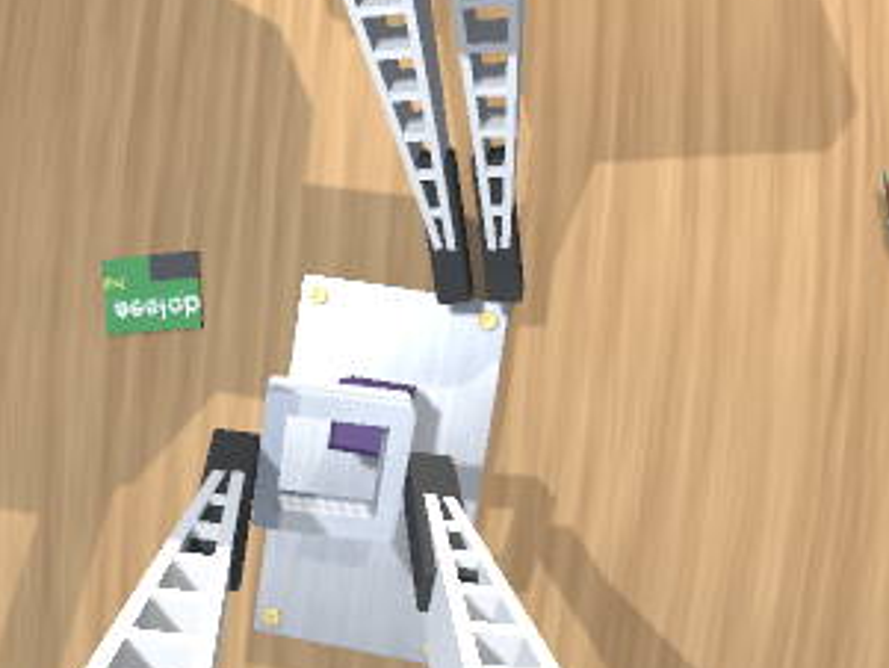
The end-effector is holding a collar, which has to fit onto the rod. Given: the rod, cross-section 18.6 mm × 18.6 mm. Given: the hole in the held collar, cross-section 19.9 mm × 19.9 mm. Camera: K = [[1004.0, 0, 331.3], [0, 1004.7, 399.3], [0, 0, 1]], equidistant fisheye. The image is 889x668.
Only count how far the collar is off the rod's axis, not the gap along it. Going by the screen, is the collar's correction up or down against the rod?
The correction is up on the screen.

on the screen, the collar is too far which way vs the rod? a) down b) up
a

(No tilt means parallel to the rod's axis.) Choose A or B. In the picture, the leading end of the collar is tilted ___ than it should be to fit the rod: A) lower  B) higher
B

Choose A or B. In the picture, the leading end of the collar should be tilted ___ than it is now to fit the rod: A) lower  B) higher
A

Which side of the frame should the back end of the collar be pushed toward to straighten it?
Left

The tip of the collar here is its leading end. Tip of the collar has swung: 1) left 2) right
1

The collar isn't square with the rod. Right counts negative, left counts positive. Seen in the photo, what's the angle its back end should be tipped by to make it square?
10°
